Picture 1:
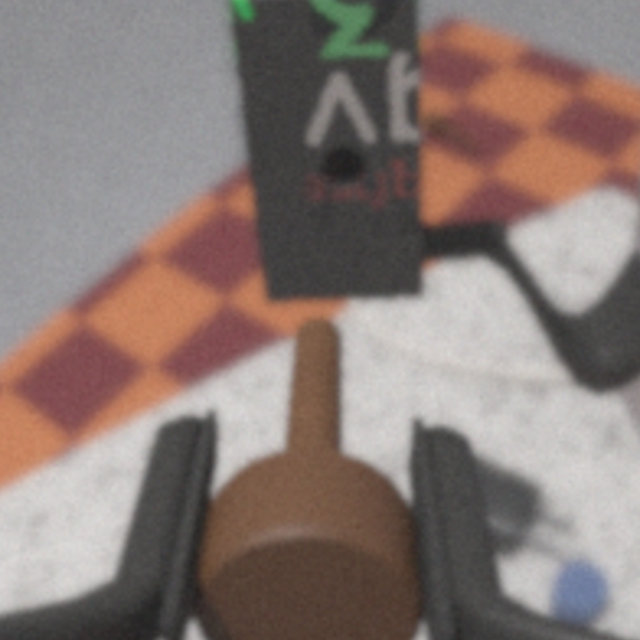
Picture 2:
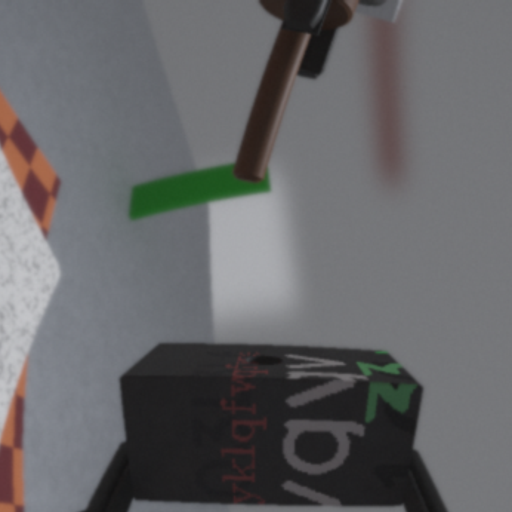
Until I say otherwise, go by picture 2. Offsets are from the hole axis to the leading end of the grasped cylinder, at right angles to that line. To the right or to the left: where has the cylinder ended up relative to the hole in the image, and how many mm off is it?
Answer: To the left, 3.6 mm
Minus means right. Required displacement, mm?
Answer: -3.6 mm
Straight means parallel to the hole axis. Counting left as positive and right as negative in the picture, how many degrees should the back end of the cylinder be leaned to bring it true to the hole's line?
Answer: 11°
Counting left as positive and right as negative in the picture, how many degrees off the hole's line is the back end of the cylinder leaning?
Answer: -11°
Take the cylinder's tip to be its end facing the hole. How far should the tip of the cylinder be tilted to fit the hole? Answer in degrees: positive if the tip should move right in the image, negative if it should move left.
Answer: +11°
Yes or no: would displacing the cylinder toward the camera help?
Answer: Yes
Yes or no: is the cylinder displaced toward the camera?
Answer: No
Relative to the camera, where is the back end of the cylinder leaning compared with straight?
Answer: Toward the camera
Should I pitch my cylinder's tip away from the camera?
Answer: No.
